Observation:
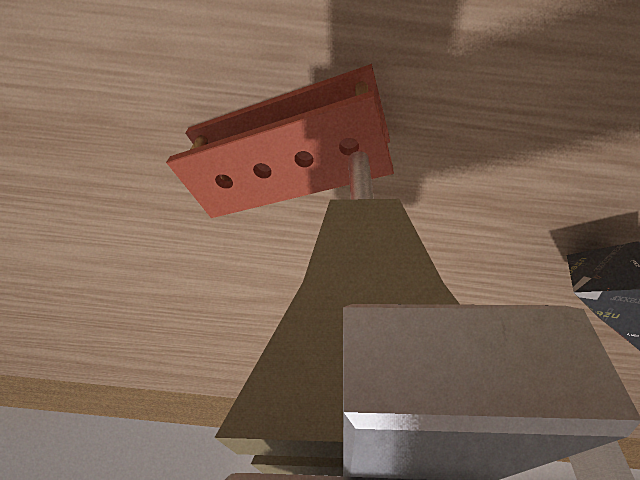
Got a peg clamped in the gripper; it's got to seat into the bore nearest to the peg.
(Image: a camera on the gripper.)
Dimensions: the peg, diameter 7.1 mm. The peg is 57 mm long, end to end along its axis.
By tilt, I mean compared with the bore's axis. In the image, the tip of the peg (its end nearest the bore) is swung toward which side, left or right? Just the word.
left

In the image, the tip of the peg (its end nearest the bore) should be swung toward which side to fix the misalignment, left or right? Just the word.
right

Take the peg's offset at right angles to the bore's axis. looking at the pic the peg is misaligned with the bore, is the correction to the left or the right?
to the left

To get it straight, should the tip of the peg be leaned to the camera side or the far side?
Lean it 4° to the far side.
